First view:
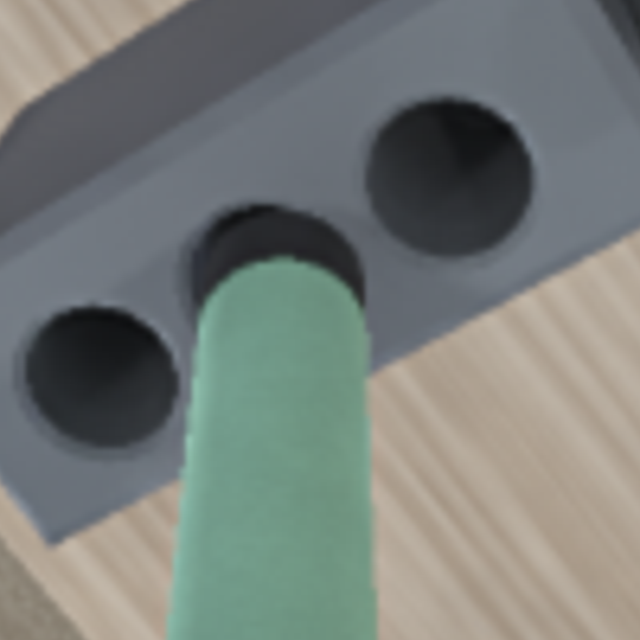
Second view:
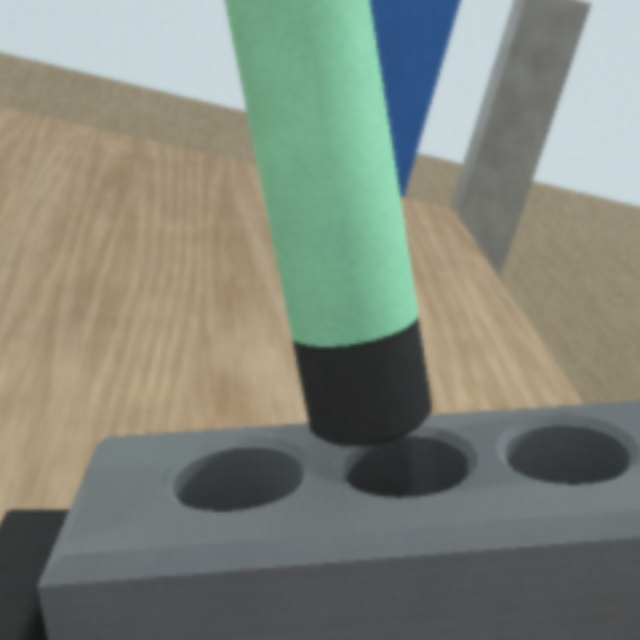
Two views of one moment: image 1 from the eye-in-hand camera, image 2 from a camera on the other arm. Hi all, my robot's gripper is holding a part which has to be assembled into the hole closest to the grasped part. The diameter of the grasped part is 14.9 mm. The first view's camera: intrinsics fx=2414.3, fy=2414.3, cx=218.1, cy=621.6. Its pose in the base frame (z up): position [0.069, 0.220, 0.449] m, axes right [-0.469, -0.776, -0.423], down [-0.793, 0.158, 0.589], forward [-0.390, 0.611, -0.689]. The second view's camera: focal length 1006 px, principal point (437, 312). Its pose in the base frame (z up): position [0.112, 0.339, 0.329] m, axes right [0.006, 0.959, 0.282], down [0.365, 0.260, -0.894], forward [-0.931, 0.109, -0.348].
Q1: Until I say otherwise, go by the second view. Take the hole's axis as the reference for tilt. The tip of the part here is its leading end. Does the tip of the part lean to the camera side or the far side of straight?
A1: It leans to the camera side, by 3.7°.

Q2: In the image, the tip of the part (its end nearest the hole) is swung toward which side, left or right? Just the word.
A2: right

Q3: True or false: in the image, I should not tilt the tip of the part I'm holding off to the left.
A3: False

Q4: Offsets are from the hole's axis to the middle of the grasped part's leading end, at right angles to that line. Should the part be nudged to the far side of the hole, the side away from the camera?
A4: Yes

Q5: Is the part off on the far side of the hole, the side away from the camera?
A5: No

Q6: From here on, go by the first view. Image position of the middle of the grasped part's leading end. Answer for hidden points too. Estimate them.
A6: (284, 281)

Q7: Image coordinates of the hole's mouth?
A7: (267, 286)

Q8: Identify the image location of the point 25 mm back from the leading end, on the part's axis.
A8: (280, 398)

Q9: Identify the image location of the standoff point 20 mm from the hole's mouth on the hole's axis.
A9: (232, 376)

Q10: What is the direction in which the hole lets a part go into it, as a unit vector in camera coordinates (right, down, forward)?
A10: [0.17, -0.52, 0.84]

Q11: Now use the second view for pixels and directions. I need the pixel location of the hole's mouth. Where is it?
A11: (405, 459)

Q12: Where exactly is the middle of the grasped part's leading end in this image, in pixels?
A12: (372, 422)

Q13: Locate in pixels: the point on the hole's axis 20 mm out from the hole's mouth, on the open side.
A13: (400, 308)

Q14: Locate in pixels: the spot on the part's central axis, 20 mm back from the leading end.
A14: (343, 263)

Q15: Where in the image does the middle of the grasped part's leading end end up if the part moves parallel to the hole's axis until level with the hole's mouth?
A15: (374, 466)

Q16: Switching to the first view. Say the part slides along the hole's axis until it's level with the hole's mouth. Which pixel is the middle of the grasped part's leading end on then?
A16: (293, 256)
